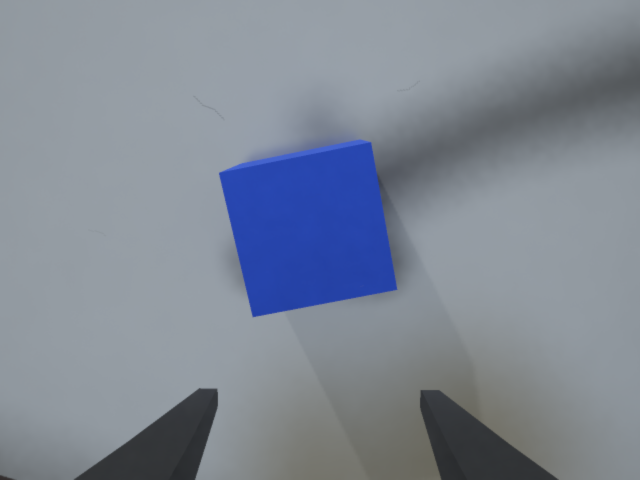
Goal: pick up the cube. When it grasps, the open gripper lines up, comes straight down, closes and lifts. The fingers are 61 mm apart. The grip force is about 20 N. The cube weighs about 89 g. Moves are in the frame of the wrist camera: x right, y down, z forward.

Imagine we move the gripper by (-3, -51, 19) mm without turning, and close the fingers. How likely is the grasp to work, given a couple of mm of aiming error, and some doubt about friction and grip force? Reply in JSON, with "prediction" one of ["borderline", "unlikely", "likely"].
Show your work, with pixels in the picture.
Open fingertips: (219, 228) and (400, 229)
Their height above the table: 29 mm
Way in: clear.
The fingers overlap it by 17 mm from their tips.
Width at the pads: 48 mm
Once gripped, the pads press on it about 10° from head-on.
Weight: about 89 g
Center of mass: (311, 220), 2 mm horizontally from the middle of where it's gripped
The pads can hold that.
Answer: {"prediction": "likely"}

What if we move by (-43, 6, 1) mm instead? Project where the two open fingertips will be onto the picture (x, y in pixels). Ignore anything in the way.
(76, 414) and (277, 415)

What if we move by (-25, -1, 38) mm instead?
(171, 363) and (335, 364)

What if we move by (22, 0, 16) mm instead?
(293, 382) and (478, 384)

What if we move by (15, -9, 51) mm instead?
(279, 335) and (433, 336)
